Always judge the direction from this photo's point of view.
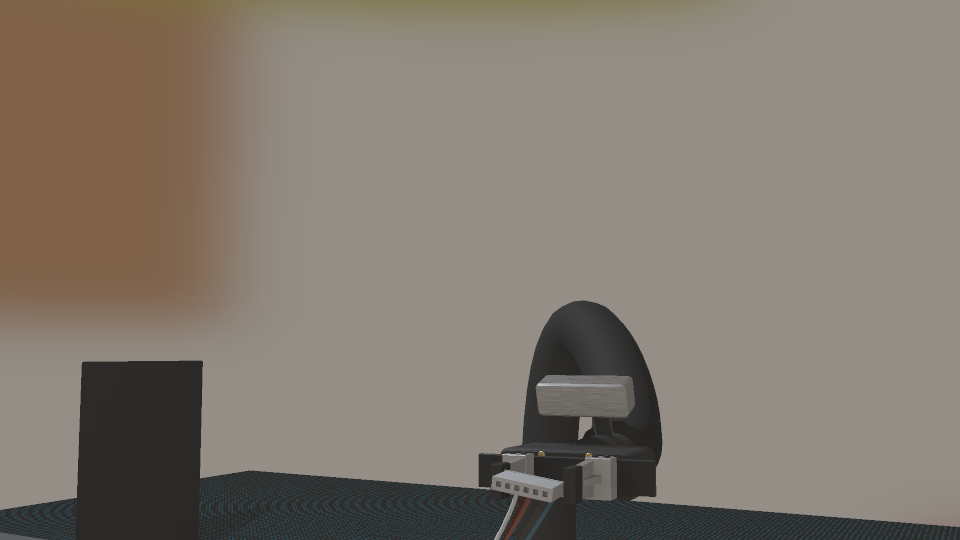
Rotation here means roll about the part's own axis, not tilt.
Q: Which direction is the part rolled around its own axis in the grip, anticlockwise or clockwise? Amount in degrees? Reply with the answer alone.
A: Clockwise, 8°

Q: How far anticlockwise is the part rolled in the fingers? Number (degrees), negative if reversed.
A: -8
